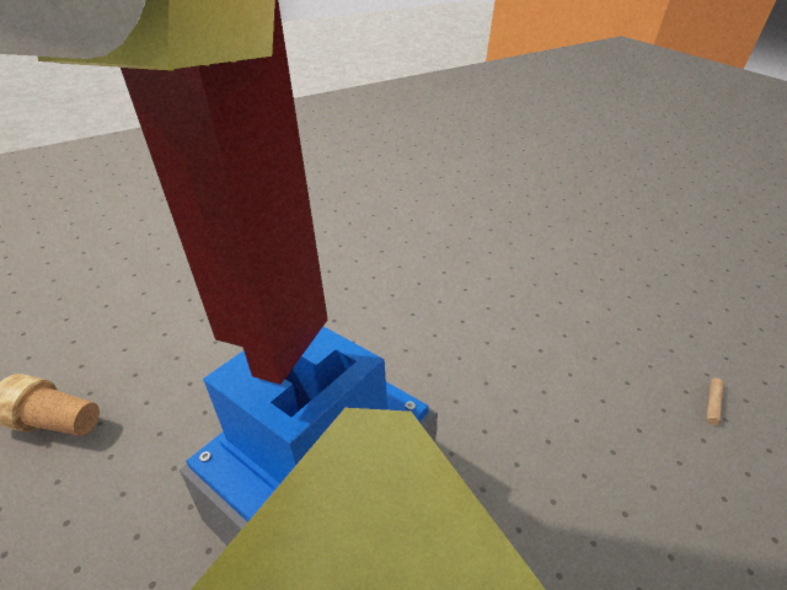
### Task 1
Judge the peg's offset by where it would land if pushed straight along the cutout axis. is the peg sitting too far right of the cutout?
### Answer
no
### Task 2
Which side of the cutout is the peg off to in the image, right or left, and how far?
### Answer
Left, 7.4 mm
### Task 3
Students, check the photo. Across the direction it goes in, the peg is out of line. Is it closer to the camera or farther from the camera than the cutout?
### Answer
Closer
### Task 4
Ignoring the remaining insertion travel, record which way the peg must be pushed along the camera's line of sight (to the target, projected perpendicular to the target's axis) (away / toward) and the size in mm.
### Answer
Away, 1.7 mm
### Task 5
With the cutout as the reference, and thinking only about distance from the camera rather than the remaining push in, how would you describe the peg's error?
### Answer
Closer to the camera than the target
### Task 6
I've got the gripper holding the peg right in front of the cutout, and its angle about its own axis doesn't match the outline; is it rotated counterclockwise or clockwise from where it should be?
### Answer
It's rotated 18° counterclockwise from where it should be.
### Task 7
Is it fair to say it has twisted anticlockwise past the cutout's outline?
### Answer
Yes
